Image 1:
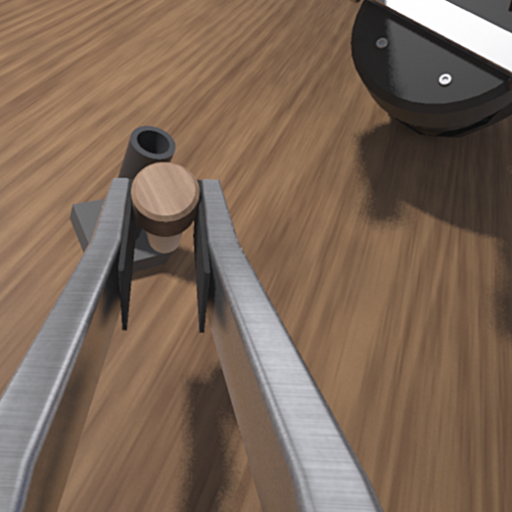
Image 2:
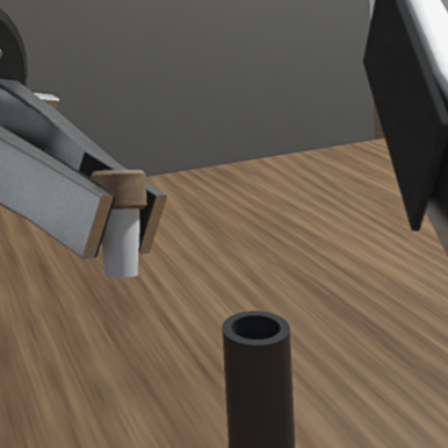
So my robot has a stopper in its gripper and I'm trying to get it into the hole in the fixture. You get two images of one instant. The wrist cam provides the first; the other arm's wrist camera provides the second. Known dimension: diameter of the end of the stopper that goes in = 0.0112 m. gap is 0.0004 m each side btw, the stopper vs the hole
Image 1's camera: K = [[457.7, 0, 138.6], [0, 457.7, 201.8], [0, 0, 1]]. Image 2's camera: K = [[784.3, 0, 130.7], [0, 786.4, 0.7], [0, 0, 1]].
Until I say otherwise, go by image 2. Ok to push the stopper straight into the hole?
No. Tilt the stopper's upper end 20° toward the camera, pivoting on its tip. Move the stopper 34.0 mm right and 25.7 mm toward the camera. Then push it straight in.
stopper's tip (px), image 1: (164, 238)
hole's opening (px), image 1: (153, 141)
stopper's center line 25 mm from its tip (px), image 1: (165, 195)
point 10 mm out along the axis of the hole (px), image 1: (161, 119)
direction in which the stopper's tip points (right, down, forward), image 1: [0.04, 0.47, 0.88]
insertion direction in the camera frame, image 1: [-0.24, 0.63, 0.74]
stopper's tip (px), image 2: (121, 275)
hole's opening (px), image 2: (255, 327)
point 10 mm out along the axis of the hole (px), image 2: (253, 287)
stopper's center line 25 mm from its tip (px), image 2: (118, 183)
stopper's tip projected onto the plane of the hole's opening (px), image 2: (121, 285)
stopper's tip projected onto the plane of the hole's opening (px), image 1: (161, 243)

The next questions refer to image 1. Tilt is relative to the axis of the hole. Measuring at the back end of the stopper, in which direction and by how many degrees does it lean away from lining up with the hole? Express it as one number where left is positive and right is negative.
+11°

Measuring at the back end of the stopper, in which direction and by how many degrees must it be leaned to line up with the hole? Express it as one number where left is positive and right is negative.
-11°
